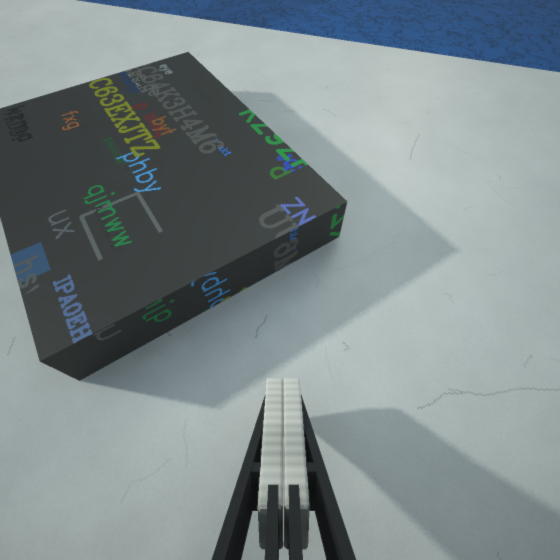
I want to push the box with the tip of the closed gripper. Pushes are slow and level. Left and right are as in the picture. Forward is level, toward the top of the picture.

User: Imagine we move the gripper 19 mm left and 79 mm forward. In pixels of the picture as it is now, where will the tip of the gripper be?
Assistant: [239, 207]

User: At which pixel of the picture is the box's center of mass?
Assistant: [147, 174]

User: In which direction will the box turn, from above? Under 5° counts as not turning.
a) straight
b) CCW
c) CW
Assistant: b

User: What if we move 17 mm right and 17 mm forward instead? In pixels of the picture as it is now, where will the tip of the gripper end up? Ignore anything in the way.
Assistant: [334, 341]
